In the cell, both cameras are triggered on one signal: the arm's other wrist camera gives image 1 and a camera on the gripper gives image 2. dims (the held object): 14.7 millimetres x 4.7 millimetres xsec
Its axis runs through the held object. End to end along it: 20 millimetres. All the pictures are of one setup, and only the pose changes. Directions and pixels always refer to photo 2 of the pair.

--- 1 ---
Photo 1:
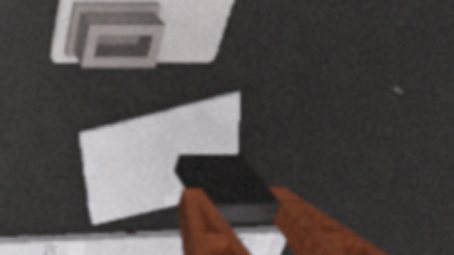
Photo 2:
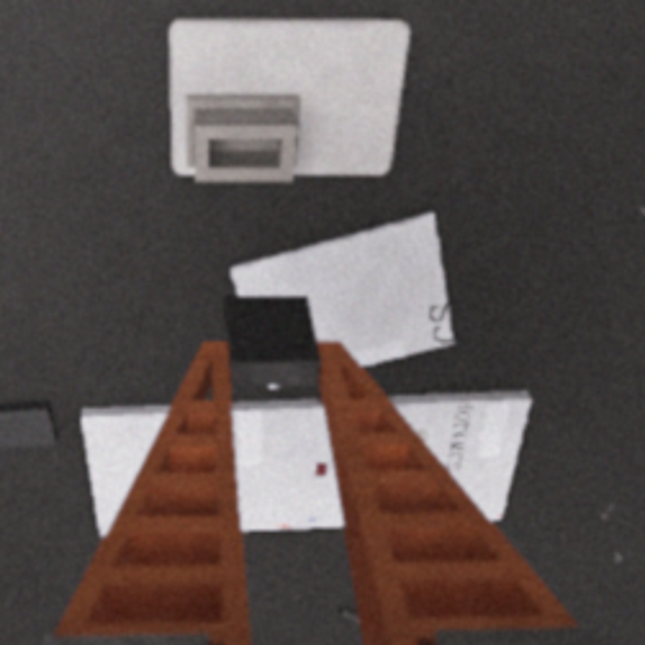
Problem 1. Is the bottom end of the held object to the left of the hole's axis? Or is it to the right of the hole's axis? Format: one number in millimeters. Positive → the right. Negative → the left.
0.0

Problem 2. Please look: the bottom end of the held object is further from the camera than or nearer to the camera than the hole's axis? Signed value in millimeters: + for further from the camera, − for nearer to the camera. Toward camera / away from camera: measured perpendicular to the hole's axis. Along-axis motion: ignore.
0.0

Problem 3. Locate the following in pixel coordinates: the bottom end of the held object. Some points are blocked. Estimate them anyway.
(265, 305)

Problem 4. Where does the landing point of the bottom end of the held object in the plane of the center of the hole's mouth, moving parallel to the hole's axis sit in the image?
(245, 154)

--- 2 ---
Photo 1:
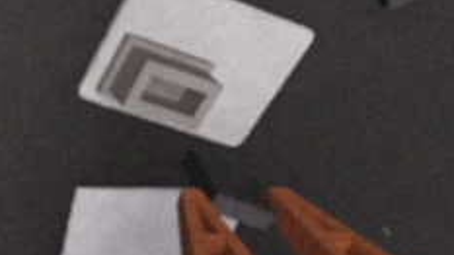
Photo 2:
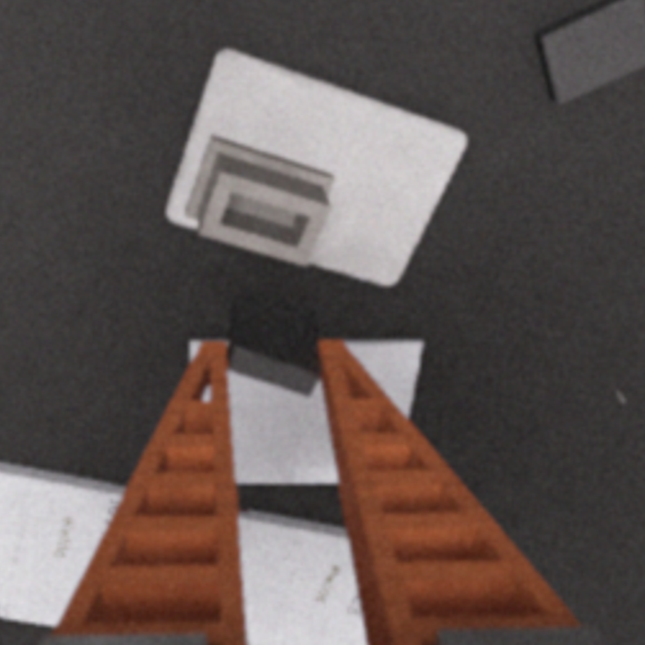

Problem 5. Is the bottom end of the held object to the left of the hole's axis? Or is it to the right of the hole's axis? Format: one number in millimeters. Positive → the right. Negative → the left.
-2.1

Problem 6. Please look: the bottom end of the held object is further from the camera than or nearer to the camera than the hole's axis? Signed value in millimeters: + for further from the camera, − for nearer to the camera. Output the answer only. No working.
3.9

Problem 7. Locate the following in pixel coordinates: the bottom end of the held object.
(274, 308)

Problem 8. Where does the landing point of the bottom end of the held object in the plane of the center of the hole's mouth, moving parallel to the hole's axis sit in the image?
(259, 240)

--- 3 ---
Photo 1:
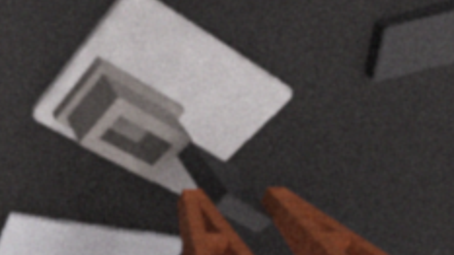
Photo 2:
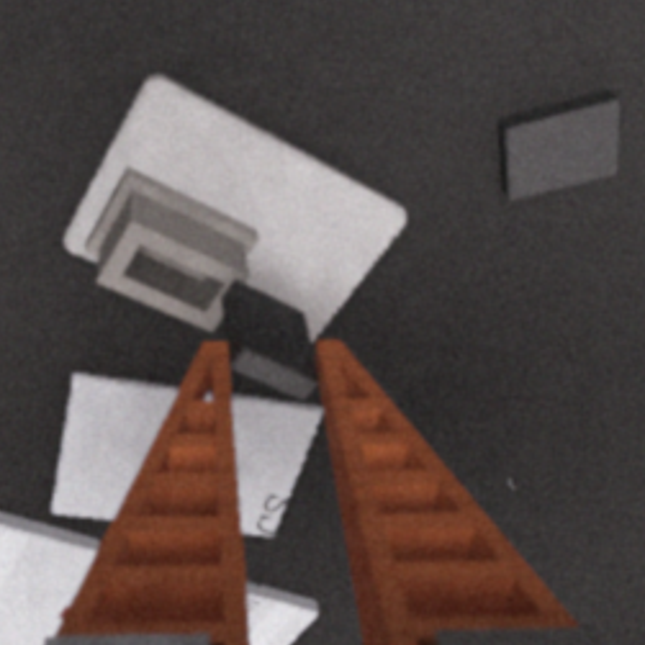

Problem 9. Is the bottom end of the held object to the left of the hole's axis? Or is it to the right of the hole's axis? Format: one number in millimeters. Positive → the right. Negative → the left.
15.1

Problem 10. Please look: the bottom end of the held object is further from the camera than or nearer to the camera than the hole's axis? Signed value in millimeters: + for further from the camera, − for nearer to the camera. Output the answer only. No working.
4.6

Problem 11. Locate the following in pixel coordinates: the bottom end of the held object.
(262, 303)

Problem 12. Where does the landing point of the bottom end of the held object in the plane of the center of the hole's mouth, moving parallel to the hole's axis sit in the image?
(260, 290)

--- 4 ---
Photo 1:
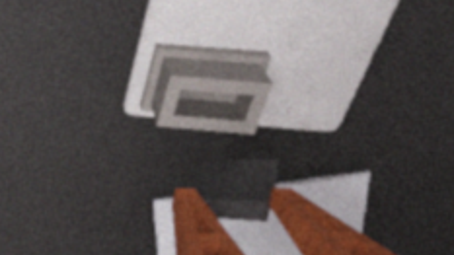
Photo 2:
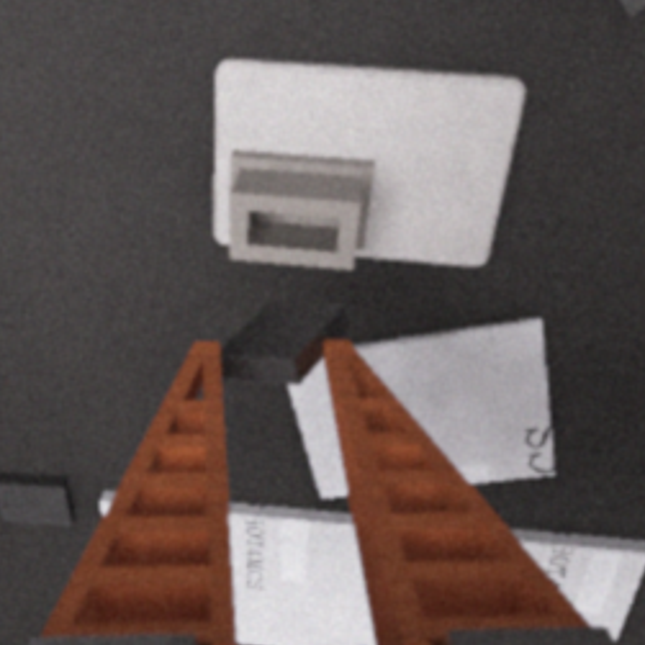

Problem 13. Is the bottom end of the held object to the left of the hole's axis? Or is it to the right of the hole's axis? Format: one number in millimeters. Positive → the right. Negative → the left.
5.6

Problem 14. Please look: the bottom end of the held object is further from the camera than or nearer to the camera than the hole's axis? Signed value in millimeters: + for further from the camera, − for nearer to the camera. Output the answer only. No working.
6.5

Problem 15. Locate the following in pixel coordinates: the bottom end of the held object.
(309, 314)

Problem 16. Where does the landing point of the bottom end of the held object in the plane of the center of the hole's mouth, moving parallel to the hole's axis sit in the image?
(316, 267)

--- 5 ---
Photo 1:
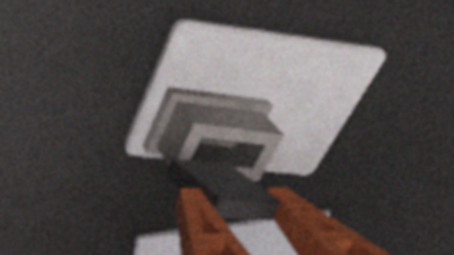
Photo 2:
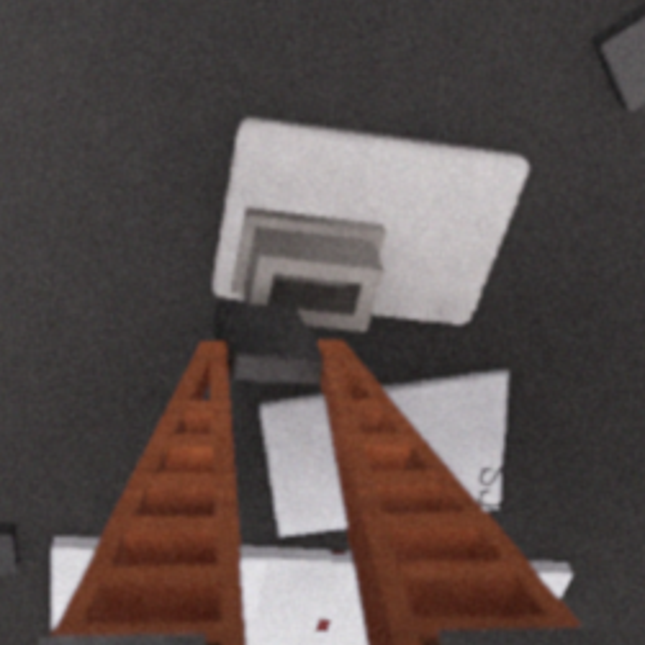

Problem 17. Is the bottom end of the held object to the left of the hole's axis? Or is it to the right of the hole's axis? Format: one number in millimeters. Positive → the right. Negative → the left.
-11.6

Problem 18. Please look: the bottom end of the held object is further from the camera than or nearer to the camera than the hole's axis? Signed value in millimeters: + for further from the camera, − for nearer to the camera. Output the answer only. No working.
-4.0

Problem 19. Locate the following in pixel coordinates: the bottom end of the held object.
(253, 315)

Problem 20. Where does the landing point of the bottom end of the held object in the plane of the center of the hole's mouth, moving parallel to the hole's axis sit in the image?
(250, 288)

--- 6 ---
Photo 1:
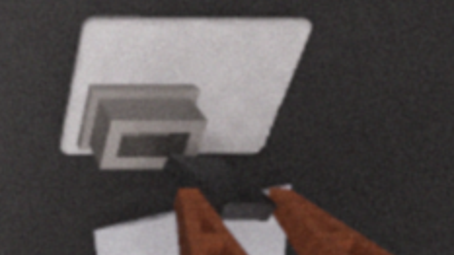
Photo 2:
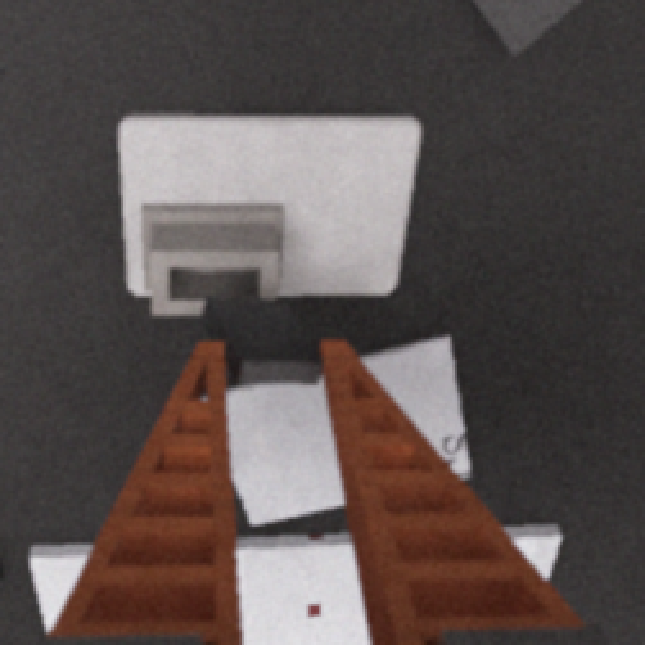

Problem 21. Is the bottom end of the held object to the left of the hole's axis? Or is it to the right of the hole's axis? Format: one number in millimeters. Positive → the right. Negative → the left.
4.5

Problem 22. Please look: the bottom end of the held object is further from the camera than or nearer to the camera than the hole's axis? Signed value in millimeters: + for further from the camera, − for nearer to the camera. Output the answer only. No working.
-1.1

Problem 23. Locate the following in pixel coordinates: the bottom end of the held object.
(241, 308)

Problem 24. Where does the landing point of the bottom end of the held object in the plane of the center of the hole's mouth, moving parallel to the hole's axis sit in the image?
(238, 277)
